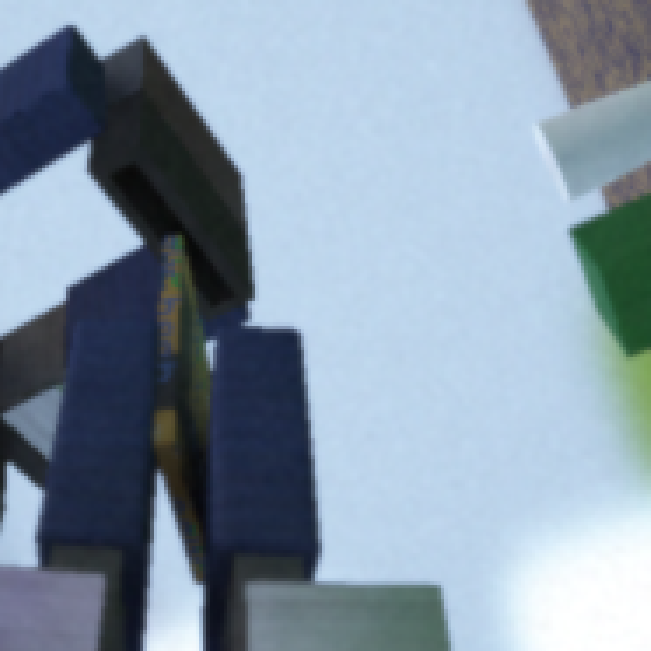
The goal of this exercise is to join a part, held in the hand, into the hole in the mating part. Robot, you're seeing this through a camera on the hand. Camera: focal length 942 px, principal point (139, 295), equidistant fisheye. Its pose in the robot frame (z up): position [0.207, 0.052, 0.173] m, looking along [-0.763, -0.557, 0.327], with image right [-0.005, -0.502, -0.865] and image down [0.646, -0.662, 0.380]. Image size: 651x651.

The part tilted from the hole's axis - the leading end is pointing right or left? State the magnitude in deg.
2° right
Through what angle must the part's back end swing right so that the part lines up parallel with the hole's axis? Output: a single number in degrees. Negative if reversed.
2
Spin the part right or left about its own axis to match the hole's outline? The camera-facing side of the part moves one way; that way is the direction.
Left
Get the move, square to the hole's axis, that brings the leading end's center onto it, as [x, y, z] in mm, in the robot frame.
[0.0, 3.6, 0.0]
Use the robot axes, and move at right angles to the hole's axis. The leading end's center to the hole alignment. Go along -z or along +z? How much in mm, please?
0 mm
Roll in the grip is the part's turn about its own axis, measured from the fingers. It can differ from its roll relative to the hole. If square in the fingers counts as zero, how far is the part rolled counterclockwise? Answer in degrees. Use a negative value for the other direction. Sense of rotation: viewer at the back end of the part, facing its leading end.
12
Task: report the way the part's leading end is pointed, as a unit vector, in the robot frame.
[-1.00, -0.03, -0.04]
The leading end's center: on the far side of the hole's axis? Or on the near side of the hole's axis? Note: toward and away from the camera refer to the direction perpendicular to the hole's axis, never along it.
Far side
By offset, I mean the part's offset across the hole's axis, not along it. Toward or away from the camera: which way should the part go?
Toward the camera
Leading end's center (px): (190, 312)
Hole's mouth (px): (176, 238)
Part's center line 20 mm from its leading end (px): (187, 432)
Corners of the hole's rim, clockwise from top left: (107, 175), (134, 160), (237, 296), (212, 307)
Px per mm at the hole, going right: 7.6
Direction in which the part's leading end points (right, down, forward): [0.05, -0.64, 0.77]
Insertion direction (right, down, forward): [0.02, -0.65, 0.76]
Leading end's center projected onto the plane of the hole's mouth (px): (189, 257)
